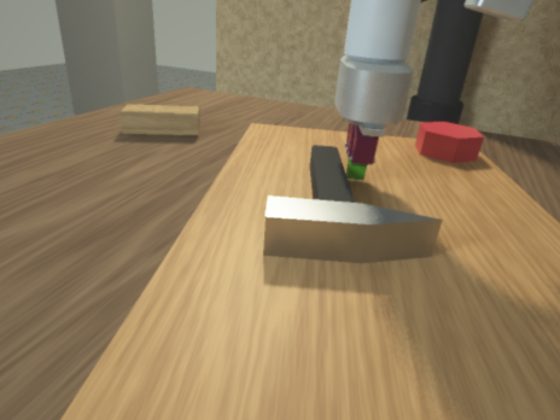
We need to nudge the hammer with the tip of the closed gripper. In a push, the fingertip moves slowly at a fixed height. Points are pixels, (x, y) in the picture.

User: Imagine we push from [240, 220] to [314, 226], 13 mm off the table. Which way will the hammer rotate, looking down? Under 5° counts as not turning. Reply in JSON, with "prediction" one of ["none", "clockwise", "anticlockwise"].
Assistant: {"prediction": "none"}
